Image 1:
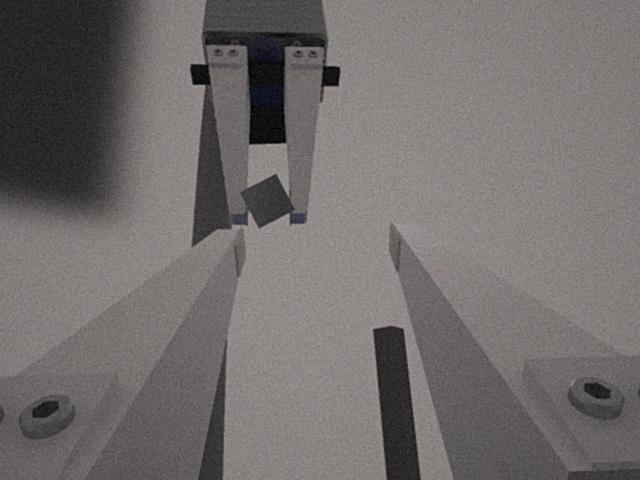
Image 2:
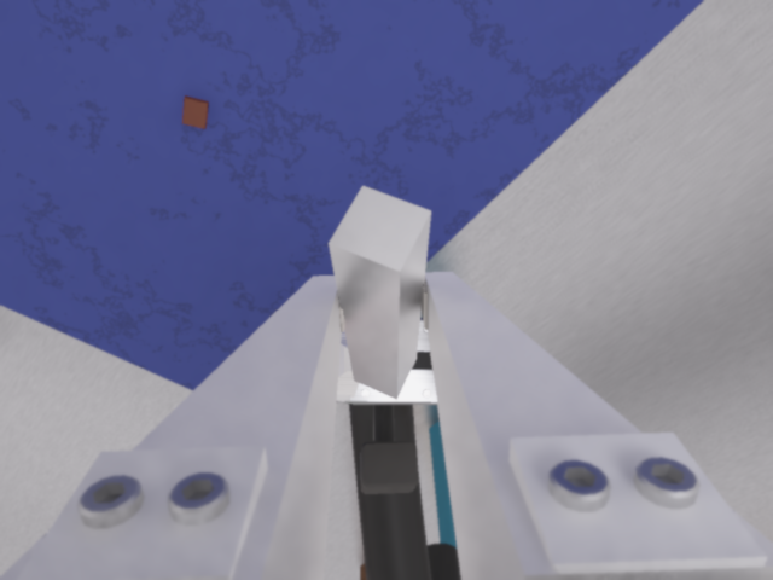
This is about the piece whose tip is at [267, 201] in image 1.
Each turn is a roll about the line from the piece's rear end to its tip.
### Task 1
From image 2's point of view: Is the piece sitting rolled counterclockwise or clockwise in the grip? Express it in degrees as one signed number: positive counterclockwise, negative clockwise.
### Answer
-27
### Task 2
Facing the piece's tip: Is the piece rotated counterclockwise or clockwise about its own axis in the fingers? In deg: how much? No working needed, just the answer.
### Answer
Counterclockwise, 27°
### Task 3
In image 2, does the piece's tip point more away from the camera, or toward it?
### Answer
Away
